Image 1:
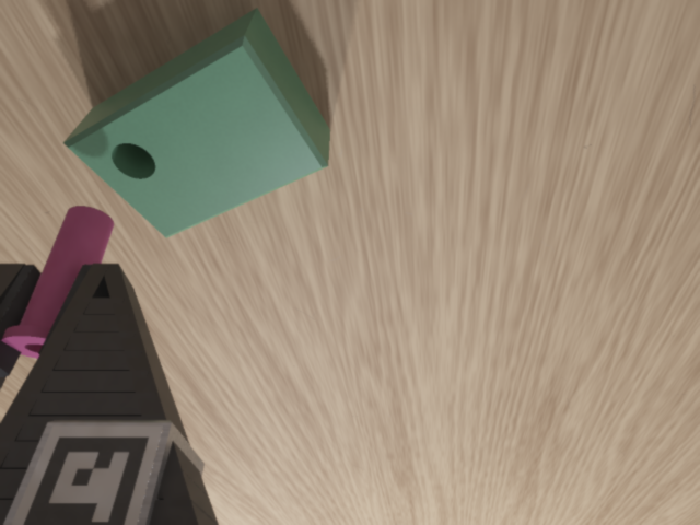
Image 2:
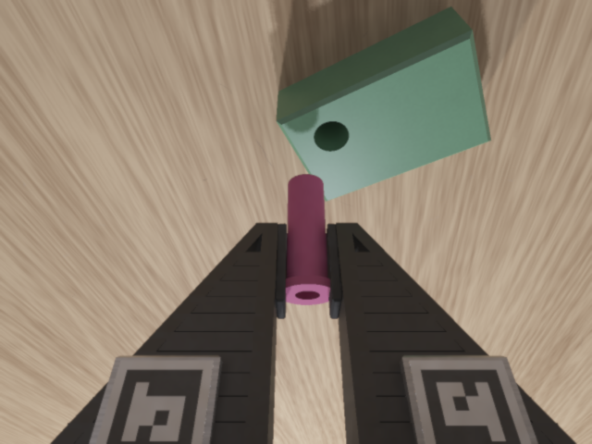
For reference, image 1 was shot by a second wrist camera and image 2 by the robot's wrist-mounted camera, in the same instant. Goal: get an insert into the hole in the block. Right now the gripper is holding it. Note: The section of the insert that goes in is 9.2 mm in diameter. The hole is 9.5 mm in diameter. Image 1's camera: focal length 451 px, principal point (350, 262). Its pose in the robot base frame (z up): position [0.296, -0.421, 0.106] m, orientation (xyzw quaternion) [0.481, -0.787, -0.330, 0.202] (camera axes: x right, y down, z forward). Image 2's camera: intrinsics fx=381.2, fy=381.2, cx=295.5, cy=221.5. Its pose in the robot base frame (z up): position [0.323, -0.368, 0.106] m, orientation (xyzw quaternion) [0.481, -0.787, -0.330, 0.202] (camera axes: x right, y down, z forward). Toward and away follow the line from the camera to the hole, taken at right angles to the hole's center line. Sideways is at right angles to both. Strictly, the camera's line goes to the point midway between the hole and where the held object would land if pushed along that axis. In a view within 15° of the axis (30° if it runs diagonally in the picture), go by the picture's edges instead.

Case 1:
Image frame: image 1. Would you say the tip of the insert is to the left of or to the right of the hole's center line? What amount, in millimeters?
1 mm left
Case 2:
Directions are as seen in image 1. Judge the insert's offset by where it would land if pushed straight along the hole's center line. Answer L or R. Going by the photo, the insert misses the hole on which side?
L
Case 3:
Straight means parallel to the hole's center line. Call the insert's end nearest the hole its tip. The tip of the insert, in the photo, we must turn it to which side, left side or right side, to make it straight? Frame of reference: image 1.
right
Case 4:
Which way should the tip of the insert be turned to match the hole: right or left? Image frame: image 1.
Right
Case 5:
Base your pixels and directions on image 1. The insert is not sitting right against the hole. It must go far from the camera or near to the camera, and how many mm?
Near to the camera, by 9 mm.
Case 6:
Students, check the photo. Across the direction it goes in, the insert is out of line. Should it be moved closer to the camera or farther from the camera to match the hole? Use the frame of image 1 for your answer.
Closer
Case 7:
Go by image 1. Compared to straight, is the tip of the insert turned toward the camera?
Yes
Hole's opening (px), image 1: (133, 161)
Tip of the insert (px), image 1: (91, 218)
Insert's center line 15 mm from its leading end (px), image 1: (68, 279)
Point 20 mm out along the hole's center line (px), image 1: (99, 218)
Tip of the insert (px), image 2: (305, 185)
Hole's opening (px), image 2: (331, 136)
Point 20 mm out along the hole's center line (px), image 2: (337, 184)
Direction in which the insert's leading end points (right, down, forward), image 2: [0.00, -0.85, 0.53]
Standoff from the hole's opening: 13 mm
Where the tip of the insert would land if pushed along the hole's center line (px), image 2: (304, 155)
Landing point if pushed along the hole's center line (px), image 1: (112, 183)
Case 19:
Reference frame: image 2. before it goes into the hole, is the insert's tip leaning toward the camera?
yes
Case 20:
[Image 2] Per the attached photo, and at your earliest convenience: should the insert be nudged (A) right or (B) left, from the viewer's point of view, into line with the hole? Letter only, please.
A
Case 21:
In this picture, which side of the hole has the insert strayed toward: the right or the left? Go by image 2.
It has strayed toward the left.
